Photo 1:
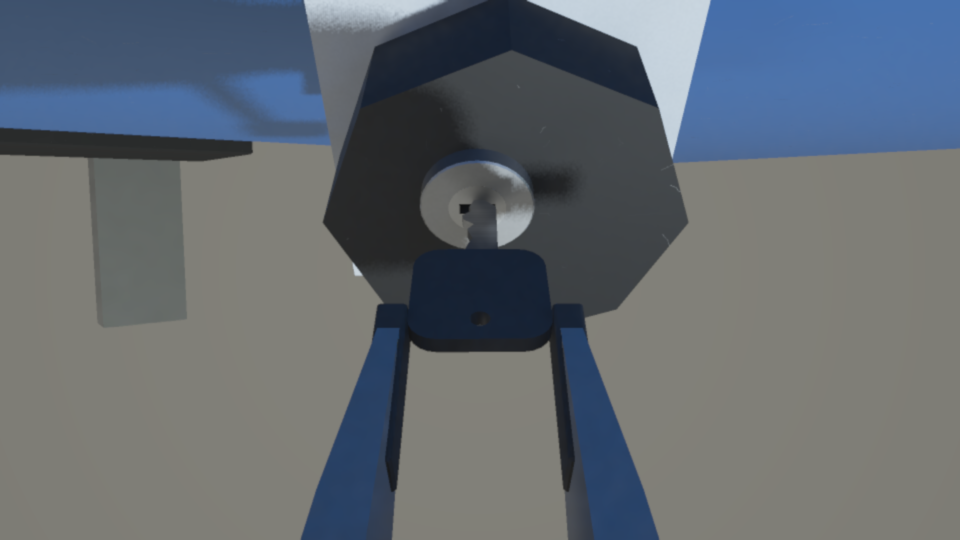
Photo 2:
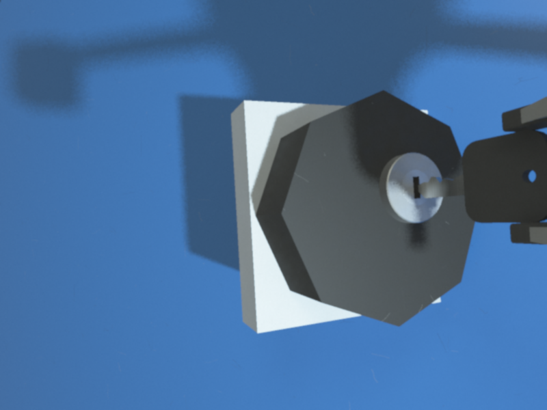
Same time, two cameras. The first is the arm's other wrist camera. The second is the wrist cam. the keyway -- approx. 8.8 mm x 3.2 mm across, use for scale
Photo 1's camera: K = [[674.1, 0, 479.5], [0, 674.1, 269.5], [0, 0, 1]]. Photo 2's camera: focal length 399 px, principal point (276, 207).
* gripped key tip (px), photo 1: (478, 204)
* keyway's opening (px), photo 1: (477, 208)
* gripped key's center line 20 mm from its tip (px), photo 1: (479, 253)
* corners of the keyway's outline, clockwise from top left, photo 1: (459, 203), (495, 203), (495, 213), (459, 213)
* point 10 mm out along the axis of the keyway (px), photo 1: (477, 236)
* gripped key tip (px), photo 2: (420, 188)
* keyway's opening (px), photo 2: (416, 187)
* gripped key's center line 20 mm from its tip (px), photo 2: (465, 183)
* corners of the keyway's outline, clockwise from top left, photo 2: (412, 176), (419, 176), (420, 198), (414, 198)
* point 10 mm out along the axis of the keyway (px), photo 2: (435, 185)
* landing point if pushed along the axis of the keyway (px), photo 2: (420, 188)
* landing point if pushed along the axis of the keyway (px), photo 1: (478, 203)

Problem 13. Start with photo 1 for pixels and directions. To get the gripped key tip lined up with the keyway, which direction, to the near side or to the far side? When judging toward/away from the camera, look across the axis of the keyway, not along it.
far side

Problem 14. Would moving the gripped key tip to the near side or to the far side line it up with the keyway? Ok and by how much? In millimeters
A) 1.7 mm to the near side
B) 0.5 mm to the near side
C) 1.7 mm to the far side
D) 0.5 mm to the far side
C

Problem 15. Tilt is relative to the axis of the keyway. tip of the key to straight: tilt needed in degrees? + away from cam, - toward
-6°

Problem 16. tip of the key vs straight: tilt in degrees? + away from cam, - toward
+6°

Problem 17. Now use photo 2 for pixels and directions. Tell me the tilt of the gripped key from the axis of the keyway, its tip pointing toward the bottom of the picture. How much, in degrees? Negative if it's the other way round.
-1

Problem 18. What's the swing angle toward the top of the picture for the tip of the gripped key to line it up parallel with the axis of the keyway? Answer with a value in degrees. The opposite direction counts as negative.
-1
